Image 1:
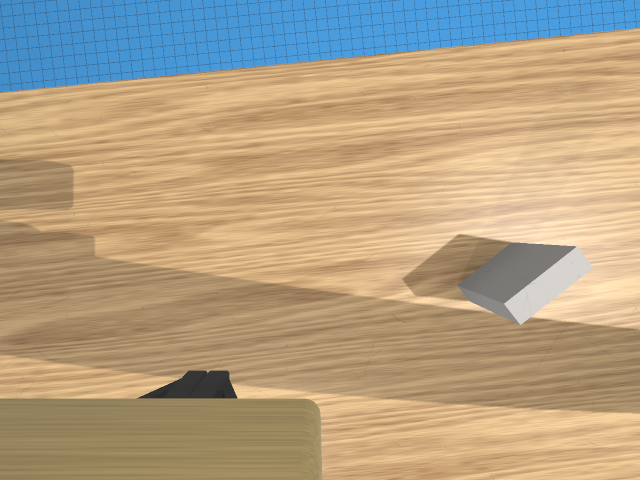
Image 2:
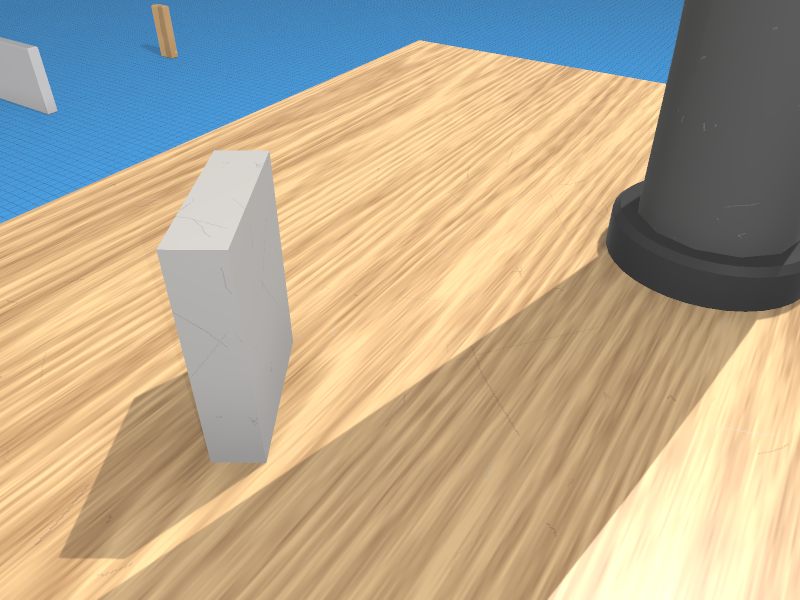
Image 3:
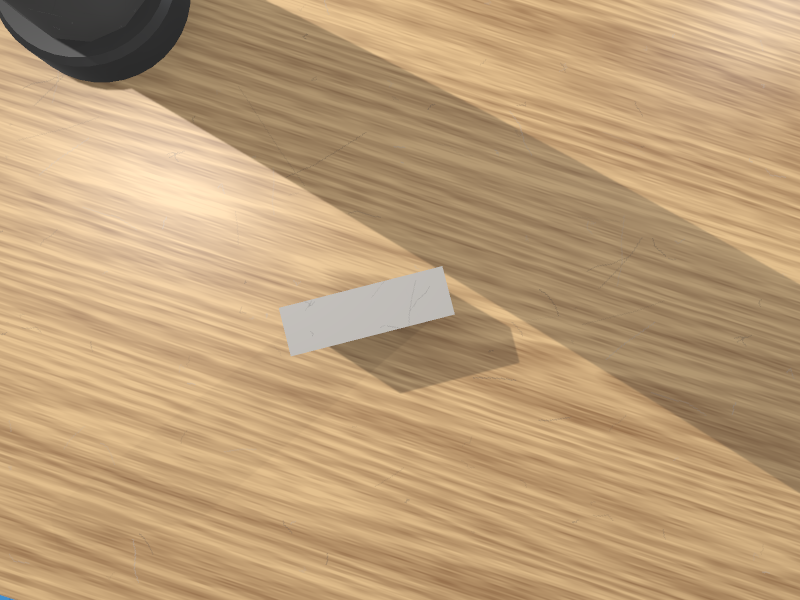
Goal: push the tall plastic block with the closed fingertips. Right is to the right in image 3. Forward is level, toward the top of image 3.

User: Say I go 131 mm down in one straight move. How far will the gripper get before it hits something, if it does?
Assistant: All the way
